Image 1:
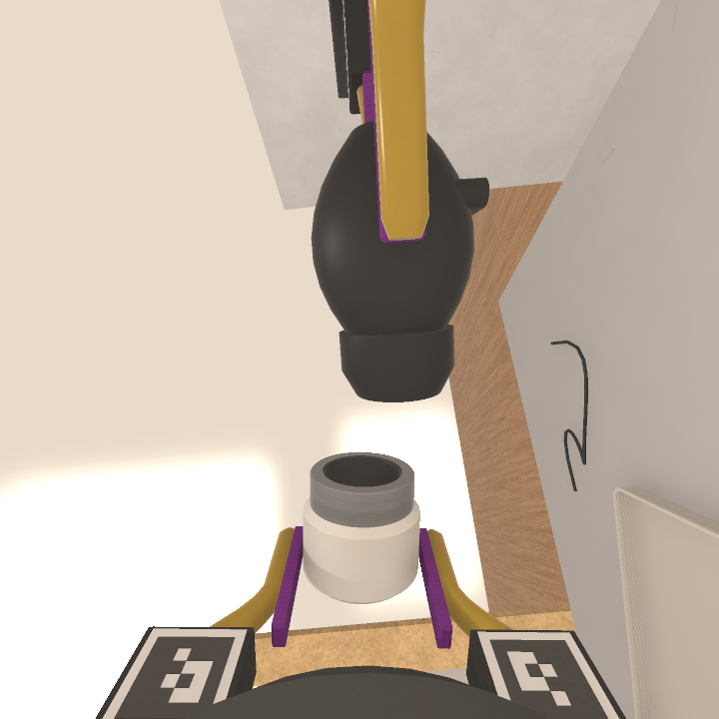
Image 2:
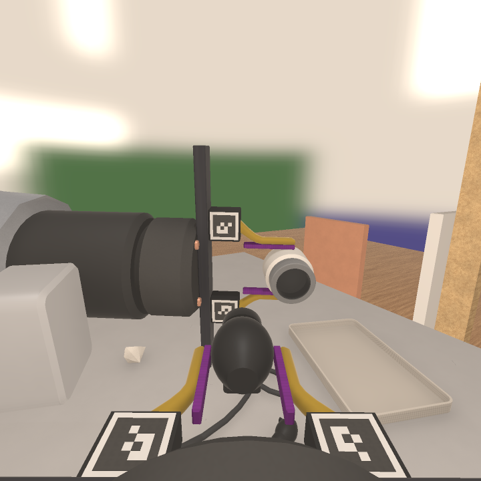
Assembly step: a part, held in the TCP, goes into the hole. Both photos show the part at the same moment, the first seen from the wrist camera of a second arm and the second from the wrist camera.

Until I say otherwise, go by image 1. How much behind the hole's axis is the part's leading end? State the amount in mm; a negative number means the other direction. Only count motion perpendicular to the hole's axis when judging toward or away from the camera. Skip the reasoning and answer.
-27
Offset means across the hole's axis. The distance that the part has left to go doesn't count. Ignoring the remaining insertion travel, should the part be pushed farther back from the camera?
Yes.
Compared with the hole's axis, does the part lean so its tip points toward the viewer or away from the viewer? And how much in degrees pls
away, 3 degrees
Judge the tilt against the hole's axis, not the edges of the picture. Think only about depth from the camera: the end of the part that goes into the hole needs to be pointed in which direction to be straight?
Toward the camera
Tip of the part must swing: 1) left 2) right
1
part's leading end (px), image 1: (398,390)
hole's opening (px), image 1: (362,469)
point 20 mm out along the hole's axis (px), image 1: (364,381)
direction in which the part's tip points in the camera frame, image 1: [0.06, 0.98, 0.19]
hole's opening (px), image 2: (293,284)
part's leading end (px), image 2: (241,320)
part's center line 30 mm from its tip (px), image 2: (242,369)
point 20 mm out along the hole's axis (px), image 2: (303,305)
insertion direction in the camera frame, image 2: [-0.05, -0.33, 0.94]
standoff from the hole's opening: 24 mm
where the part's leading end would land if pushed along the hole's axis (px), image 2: (239,293)
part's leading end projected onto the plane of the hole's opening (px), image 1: (393,539)
